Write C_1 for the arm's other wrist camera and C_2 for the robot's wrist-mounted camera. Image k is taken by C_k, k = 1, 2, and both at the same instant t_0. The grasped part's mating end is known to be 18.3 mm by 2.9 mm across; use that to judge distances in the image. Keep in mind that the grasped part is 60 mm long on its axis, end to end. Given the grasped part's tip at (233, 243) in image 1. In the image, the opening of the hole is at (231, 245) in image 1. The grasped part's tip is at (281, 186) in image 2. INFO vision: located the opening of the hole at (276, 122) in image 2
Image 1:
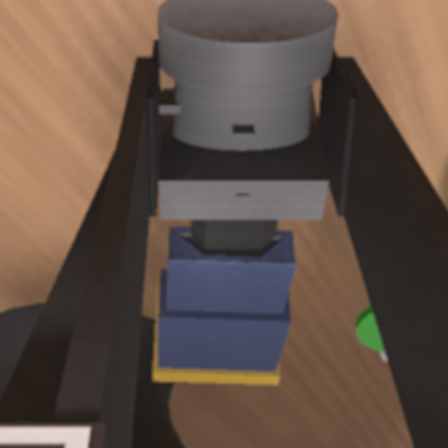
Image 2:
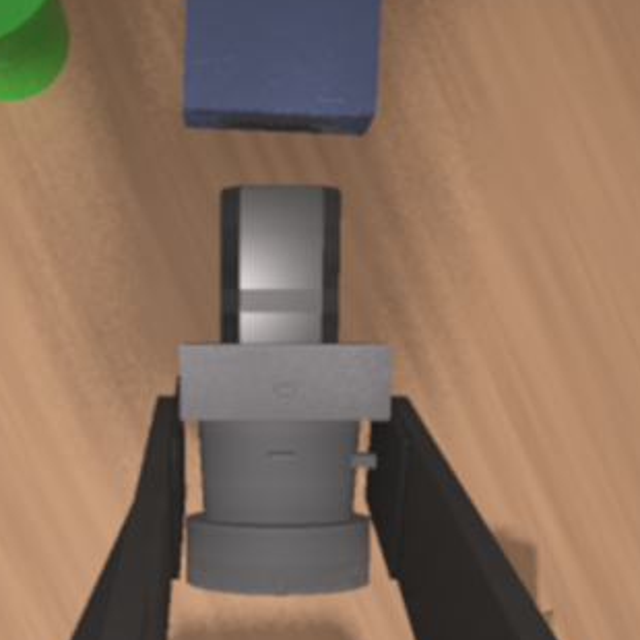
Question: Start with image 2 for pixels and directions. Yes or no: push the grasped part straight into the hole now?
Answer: No. Swing the grasped part's rear end 6 degrees to the near side, pivoting on its tip. Shift the grasped part 1.1 mm left and 6.5 mm to the far side. Then guide it straight in.
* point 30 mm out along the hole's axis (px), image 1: (243, 166)
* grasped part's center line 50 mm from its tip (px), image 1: (244, 61)
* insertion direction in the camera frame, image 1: [-0.04, 0.65, 0.75]
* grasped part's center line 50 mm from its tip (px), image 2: (278, 517)
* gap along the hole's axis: 11.5 mm
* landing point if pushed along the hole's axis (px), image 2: (284, 107)
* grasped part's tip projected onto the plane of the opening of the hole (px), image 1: (229, 270)
